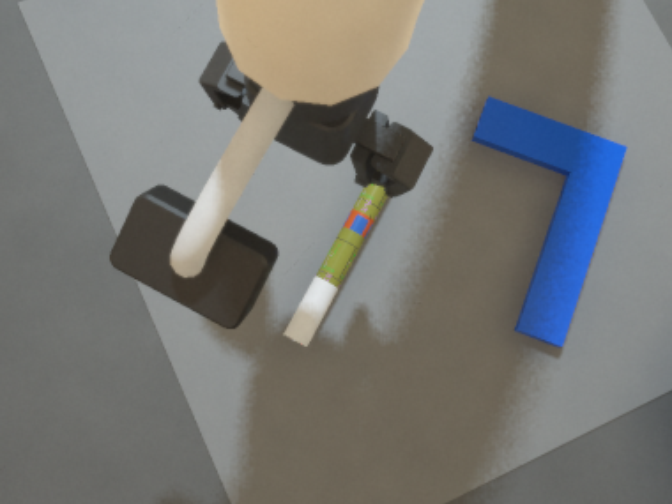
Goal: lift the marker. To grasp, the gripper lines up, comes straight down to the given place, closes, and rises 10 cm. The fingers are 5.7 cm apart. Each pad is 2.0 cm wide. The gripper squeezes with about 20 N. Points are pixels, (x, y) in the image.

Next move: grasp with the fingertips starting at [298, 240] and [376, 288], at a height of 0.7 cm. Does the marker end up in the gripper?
Yes
